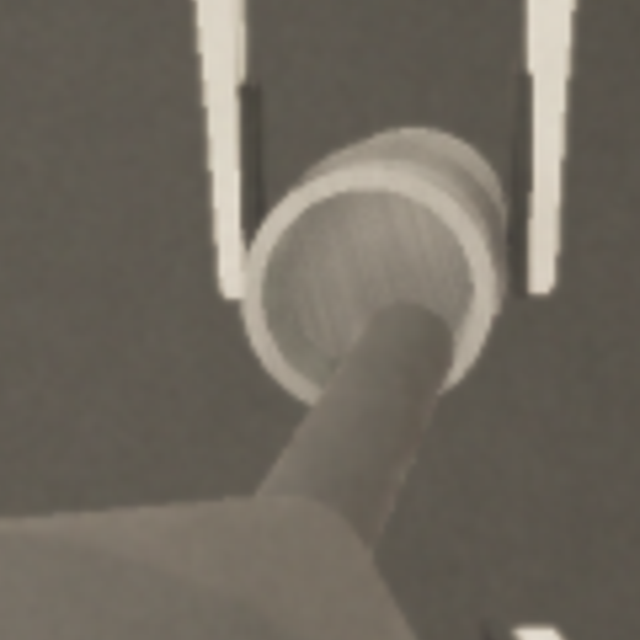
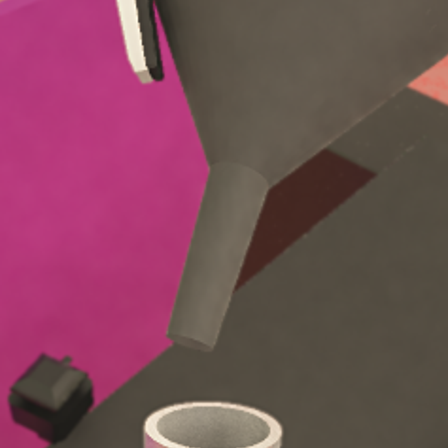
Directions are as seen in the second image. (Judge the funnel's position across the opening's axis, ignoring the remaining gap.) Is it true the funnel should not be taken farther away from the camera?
Yes

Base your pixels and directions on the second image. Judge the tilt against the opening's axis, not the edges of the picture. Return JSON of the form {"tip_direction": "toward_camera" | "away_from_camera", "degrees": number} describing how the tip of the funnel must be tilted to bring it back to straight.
{"tip_direction": "away_from_camera", "degrees": 28}

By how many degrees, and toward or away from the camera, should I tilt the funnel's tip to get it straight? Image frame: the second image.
28 degrees, away from the camera.

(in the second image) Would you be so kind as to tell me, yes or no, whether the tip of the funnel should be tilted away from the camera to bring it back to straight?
Yes

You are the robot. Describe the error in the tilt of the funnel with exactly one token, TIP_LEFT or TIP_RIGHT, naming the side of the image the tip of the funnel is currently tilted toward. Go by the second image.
TIP_LEFT

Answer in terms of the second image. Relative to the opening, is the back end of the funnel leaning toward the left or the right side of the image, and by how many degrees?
Toward the right side, 15 degrees

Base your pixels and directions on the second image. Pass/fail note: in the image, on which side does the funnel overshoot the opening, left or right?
Left
